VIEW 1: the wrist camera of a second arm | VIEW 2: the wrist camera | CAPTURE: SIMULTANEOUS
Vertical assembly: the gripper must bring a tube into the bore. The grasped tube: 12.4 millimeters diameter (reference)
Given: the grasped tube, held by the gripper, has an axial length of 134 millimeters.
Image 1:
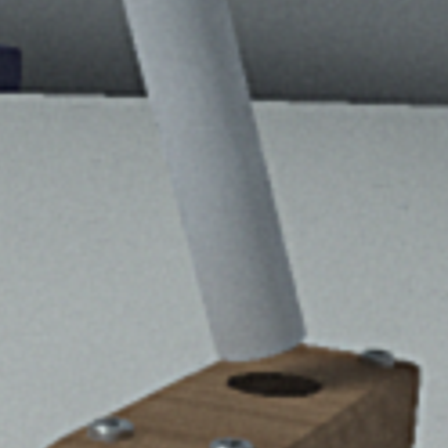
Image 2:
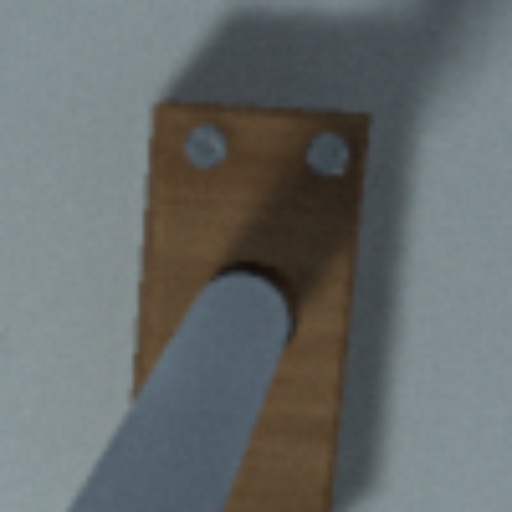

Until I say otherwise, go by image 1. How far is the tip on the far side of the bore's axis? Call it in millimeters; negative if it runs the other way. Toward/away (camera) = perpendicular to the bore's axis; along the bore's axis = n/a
-0.1
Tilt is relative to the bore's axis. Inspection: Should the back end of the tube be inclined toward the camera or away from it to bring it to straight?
The back end should be inclined 6° away from the camera.
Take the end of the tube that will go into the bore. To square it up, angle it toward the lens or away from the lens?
Toward the lens
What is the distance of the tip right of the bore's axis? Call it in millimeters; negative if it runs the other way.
-2.2
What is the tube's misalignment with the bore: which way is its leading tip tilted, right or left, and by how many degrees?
Right, 17 degrees
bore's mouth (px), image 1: (274, 384)
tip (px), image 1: (261, 343)
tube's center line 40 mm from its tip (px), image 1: (189, 56)
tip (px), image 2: (239, 322)
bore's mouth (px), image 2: (249, 312)
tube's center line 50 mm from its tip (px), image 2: (171, 463)
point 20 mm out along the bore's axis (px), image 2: (272, 328)
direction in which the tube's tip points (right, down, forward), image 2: [0.24, -0.38, 0.89]
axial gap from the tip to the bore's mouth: 5.8 mm
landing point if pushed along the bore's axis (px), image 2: (233, 318)
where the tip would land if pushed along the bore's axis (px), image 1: (258, 383)
